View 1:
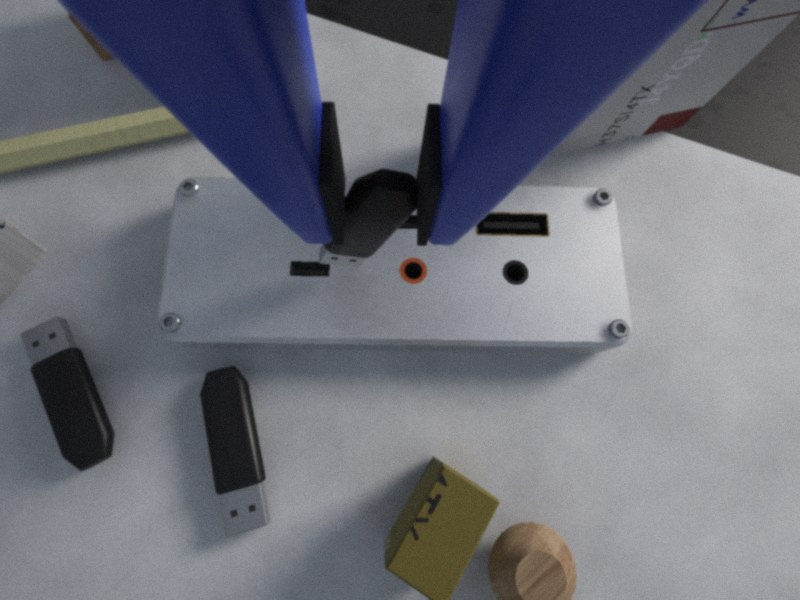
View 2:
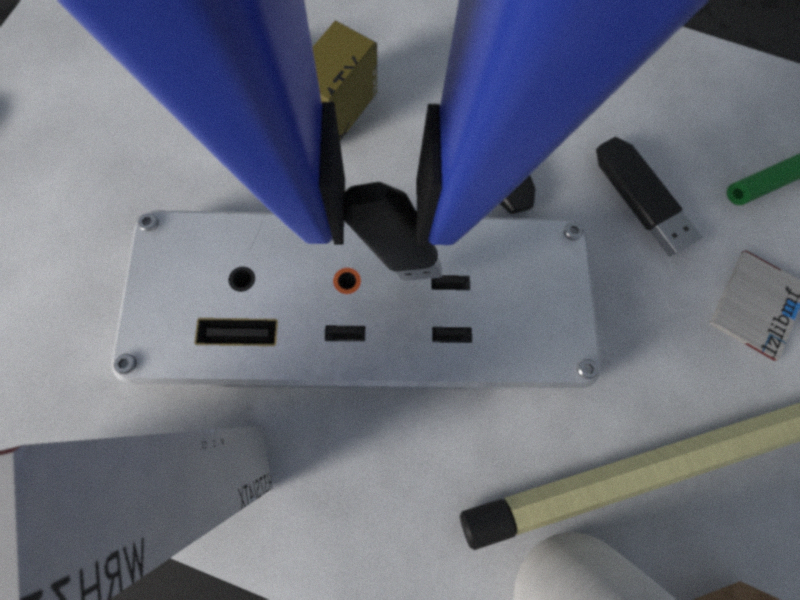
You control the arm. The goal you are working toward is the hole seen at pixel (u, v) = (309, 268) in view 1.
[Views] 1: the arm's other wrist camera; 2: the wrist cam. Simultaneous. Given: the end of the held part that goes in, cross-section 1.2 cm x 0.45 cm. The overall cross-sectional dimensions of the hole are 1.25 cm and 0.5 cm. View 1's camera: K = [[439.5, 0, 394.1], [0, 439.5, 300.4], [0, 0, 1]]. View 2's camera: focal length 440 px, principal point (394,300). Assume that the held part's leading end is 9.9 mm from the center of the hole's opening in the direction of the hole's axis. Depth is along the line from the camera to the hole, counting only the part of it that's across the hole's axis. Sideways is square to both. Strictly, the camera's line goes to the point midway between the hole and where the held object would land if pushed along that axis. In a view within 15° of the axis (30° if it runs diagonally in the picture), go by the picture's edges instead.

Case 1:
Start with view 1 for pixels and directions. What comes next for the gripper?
Tilt the held part's rear end 16.9° left and 7.6° to the far side, pivoting on its bottom. Shift the held part 9.4 mm left and 3.6 mm to the far side. Then guide it straight in.
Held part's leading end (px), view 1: (339,258)
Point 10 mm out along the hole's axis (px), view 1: (304,257)
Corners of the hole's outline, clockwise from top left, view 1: (290,261), (330,261), (329,276), (289,276)
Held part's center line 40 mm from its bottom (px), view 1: (383,199)
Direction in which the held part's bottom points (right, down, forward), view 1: [-0.35, 0.23, 0.91]
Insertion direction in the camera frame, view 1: [-0.03, 0.25, 0.97]
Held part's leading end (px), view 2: (421,272)
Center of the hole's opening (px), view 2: (450,282)
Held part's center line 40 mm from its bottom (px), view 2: (378,212)
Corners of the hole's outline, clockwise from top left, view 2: (430,274), (470,275), (470,290), (431,289)
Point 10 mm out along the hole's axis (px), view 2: (456,272)
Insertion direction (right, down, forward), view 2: [-0.03, 0.25, 0.97]
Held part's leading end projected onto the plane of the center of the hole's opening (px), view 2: (418,282)
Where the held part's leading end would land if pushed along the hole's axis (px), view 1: (342,269)
